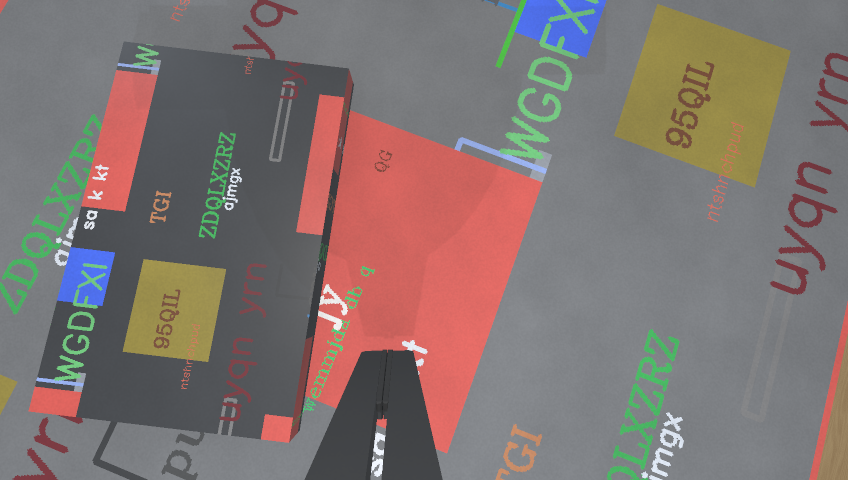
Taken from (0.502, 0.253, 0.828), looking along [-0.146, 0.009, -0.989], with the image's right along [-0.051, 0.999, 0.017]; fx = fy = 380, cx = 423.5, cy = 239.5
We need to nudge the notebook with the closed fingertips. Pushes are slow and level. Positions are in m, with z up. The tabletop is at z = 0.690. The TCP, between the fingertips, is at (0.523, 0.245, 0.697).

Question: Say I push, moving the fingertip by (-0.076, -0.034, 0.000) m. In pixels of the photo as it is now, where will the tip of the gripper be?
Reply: (307, 136)

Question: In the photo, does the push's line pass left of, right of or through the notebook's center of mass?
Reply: Right of it

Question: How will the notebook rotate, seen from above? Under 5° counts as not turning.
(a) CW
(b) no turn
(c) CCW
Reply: c

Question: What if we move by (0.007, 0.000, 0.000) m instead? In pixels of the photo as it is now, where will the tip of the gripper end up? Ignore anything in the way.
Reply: (386, 379)

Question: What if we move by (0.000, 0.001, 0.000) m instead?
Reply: (390, 357)
